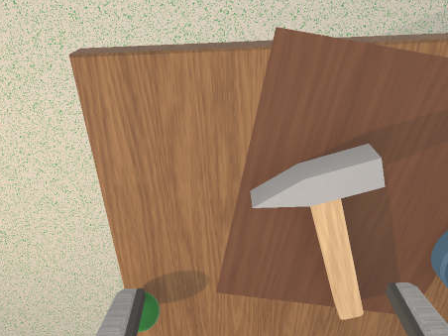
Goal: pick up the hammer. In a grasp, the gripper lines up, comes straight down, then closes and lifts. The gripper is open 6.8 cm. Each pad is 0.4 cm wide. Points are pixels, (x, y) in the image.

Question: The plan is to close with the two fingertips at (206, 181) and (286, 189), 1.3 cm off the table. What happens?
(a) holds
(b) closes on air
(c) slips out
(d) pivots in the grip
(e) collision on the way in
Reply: e
